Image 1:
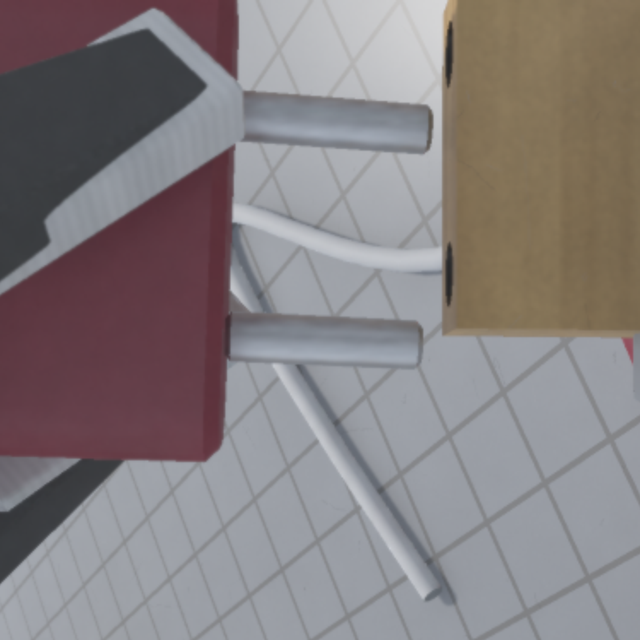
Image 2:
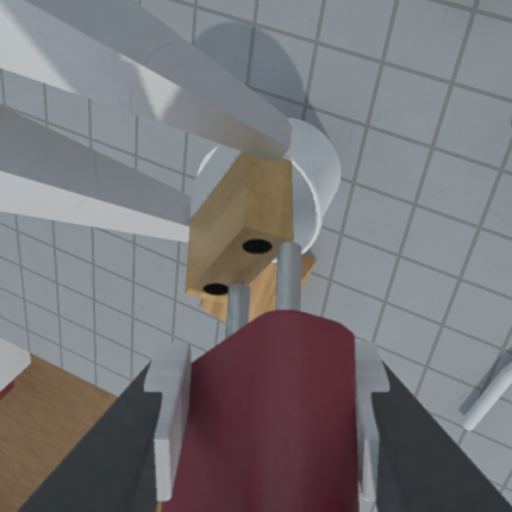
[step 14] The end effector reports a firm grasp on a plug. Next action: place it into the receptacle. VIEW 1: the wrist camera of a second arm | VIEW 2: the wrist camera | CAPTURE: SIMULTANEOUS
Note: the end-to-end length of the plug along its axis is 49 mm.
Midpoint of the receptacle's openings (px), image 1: (449, 164)
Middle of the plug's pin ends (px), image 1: (425, 238)
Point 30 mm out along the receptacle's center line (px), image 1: (92, 154)
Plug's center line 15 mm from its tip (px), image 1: (255, 227)
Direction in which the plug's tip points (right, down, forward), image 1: [0.99, 0.04, 0.15]
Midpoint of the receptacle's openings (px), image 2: (235, 269)
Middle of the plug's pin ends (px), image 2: (263, 266)
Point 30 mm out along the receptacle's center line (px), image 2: (231, 422)
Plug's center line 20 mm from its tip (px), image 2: (258, 368)
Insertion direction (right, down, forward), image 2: [0.00, -0.84, 0.54]
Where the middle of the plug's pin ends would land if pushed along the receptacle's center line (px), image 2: (263, 258)
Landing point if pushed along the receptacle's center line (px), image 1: (444, 238)
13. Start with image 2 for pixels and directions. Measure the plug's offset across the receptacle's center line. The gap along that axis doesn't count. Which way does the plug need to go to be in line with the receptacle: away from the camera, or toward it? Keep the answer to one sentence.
It needs to go away from the camera.
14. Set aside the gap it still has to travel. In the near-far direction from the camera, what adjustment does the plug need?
Move it farther from the camera.
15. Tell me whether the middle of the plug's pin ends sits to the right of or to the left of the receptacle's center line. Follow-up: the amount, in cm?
0.53 cm right
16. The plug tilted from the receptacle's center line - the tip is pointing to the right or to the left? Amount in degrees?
2° right
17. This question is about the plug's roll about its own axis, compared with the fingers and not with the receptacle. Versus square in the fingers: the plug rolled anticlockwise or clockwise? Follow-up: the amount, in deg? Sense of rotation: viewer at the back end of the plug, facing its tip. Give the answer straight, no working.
30° clockwise
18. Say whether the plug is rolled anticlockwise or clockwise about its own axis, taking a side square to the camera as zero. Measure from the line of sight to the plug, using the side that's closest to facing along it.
Clockwise
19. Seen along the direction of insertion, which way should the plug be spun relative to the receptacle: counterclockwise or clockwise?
It should be spun counterclockwise.
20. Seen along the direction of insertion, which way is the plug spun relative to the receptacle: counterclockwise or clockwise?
It's spun clockwise.
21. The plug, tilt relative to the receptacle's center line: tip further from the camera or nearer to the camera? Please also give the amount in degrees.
1° nearer
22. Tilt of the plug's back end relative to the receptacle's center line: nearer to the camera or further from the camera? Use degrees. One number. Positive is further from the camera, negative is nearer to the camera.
1
